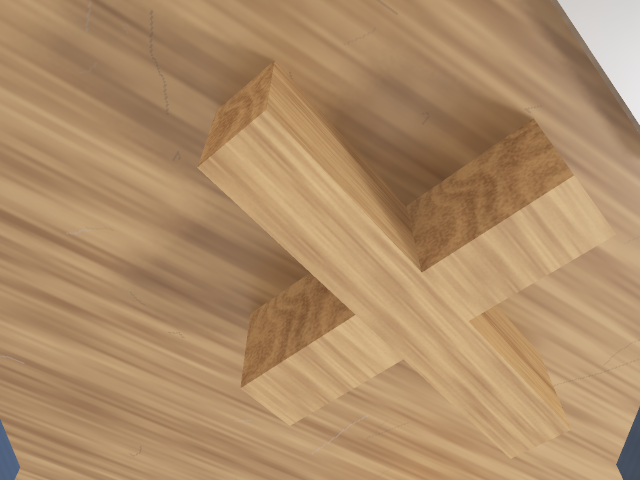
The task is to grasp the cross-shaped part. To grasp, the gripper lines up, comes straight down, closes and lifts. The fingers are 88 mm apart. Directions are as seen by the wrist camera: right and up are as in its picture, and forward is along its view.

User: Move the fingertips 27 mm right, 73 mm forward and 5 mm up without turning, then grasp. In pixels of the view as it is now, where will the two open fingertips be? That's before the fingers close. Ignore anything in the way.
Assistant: [251, 322] and [595, 321]

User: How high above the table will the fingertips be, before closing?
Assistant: 35 mm

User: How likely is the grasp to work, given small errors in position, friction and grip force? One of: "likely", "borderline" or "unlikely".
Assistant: unlikely
